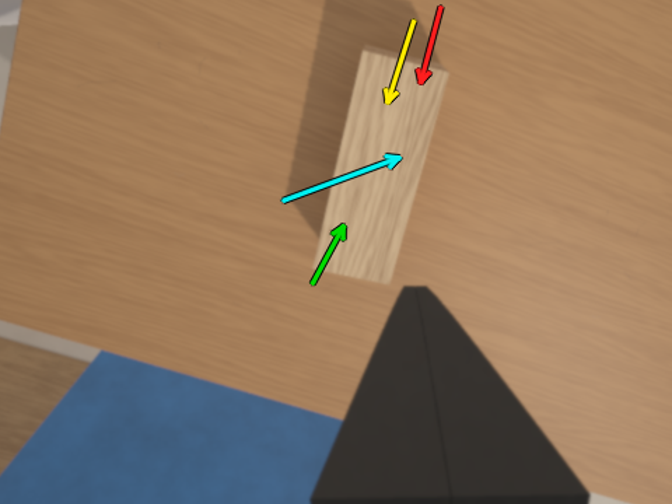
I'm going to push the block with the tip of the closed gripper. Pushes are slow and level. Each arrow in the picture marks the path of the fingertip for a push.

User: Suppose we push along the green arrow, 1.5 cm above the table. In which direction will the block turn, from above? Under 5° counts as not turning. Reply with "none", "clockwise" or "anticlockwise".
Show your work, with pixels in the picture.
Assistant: The push goes from (312, 283) to (343, 226).
In the picture, it goes mostly up.
The center of mass is at (377, 166).
The push's line passes through the center of mass.
Pushing up, through the center of mass, slides it with almost no turn.
Answer: none
